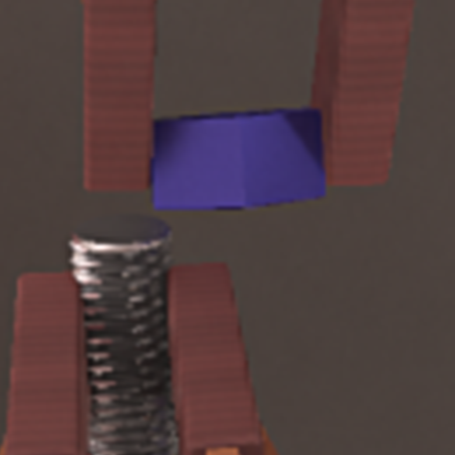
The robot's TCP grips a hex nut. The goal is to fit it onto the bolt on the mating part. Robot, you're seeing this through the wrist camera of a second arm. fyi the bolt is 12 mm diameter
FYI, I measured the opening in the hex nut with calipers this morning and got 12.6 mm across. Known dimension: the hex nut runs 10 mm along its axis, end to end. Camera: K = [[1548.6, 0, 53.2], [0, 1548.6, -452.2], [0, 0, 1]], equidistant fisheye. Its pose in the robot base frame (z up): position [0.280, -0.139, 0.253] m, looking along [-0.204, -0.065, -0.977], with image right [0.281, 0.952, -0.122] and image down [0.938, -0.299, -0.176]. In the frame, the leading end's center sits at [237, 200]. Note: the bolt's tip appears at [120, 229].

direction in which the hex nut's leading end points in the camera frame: [0.05, 0.94, -0.33]
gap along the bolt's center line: 2.8 mm
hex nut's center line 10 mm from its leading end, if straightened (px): [233, 119]
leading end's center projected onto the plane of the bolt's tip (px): [238, 222]
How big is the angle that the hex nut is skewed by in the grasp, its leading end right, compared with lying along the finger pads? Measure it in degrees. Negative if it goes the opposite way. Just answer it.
3
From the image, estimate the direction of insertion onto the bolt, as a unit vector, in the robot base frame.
[0.97, -0.23, -0.10]
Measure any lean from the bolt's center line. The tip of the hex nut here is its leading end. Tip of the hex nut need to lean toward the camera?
No
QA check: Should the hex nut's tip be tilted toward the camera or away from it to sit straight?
The tip should be tilted 14° away from the camera.
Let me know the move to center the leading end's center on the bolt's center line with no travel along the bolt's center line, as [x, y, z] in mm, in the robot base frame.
[-3.1, -13.2, 0.6]
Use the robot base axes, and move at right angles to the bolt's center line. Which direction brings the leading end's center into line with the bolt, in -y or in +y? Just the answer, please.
-y
